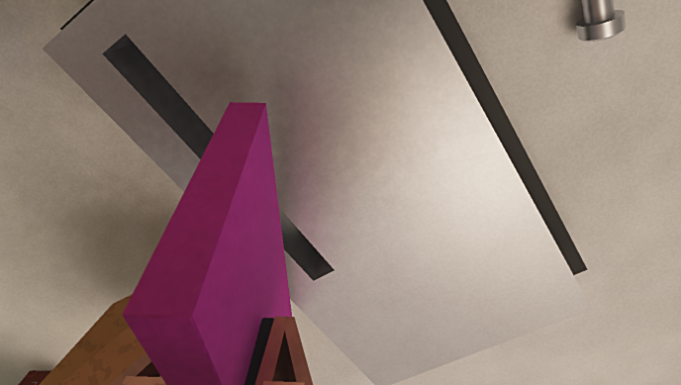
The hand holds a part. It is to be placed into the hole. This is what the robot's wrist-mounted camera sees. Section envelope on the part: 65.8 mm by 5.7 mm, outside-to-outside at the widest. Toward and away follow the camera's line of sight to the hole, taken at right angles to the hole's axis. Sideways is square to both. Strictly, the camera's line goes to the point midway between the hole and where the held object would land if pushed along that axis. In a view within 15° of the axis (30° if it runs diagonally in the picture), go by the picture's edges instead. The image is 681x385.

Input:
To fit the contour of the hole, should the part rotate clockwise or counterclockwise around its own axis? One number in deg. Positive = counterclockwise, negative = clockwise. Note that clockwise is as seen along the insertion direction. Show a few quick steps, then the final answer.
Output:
Across its leading end, its midline runs from [255, 238] to [282, 238]
Matched to the hole, that would run from [259, 243] to [279, 233]
So it's rolled about 36° clockwise
So: 36
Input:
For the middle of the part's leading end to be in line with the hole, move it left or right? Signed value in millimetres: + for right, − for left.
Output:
-12.3
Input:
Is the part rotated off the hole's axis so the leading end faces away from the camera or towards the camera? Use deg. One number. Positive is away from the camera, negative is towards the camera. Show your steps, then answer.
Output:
If it were straight, the part would be seen about 41° from end-on
It's seen about 51° from end-on
Its back end leans 51 - 41 = 10° away from the camera, so its leading end points towards the camera
So: -10
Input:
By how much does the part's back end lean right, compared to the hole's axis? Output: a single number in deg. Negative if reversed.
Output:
7
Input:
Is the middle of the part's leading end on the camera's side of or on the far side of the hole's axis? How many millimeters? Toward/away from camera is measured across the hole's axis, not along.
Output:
6.4 mm to the far side
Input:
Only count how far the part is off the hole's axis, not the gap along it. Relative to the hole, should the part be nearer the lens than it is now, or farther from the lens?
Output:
Nearer
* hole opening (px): [233, 176]
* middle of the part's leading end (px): [269, 238]
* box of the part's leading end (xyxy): [230, 101, 292, 320]
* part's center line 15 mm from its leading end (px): [255, 305]
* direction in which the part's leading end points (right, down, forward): [0.00, -0.60, 0.80]
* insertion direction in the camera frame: [0.03, -0.43, 0.90]
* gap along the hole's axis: 6.6 mm
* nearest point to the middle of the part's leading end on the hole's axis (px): [223, 192]
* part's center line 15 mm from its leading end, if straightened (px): [250, 295]
